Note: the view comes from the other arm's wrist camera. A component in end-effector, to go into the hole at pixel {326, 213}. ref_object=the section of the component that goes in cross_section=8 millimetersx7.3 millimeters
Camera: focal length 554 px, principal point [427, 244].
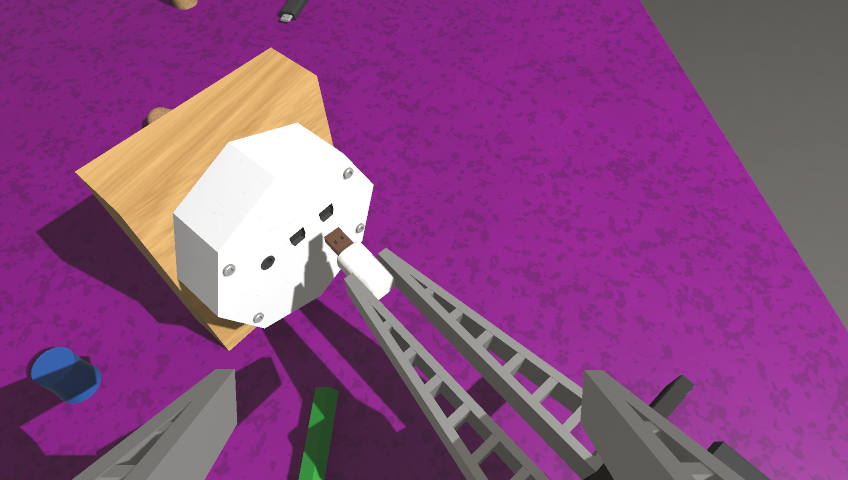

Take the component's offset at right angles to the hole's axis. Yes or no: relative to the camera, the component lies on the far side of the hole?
No

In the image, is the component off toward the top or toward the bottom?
Bottom

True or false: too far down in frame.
True

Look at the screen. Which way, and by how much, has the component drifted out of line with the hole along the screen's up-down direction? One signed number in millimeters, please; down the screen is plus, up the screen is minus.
+6.7 mm

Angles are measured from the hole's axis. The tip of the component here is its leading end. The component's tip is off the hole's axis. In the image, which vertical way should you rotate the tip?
Down

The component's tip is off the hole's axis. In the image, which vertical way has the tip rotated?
Up
